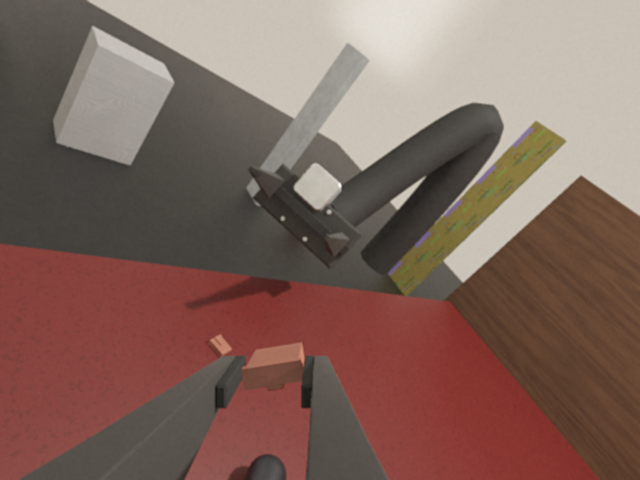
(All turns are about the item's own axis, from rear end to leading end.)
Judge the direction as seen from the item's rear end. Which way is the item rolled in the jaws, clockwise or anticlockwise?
anticlockwise
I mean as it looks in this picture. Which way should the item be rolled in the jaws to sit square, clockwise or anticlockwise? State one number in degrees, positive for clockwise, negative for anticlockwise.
9
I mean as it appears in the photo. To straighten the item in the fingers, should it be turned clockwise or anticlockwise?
clockwise
